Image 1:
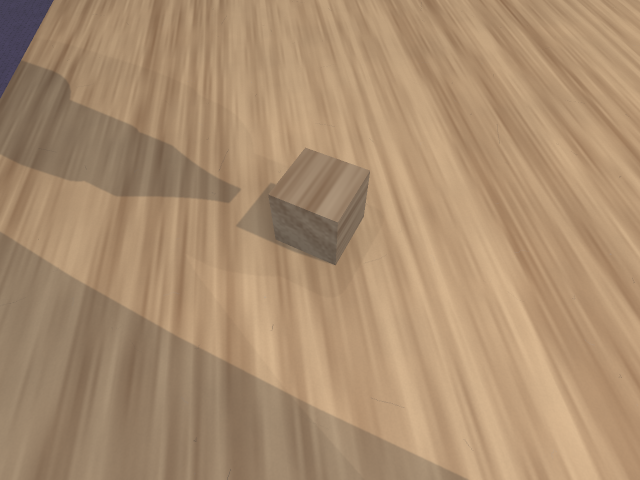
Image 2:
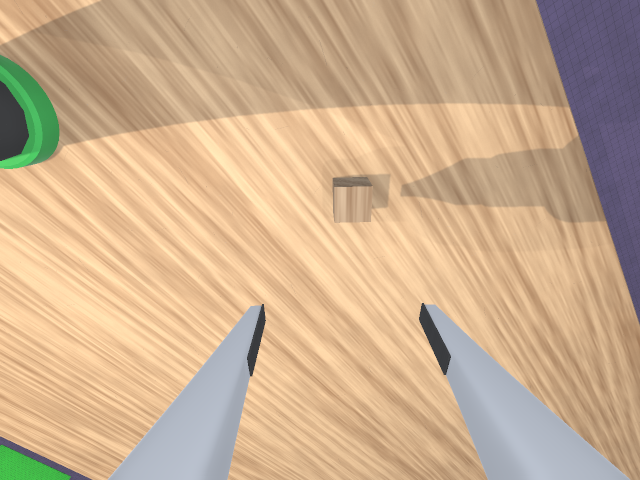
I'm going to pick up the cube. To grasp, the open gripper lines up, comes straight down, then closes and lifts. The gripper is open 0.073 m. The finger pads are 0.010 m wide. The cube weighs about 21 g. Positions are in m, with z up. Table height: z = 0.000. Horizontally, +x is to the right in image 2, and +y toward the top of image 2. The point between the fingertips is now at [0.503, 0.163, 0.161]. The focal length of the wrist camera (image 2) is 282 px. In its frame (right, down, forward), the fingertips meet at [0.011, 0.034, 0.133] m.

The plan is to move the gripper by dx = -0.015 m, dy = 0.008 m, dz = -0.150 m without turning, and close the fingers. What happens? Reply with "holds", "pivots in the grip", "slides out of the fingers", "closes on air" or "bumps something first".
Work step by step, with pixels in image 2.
Open fingertips: [275, 198] and [353, 197]
Their height above the table: 0.011 m
Way in: a finger hits the cube at [357, 199].
Answer: bumps something first

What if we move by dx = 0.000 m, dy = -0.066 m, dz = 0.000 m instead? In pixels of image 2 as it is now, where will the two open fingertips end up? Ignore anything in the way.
[275, 402] and [402, 401]

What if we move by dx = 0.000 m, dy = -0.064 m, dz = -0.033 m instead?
[281, 353] and [389, 352]

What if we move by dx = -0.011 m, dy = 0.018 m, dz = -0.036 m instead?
[253, 243] and [384, 242]

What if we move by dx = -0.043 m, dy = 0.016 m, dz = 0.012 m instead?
[150, 302] and [329, 301]
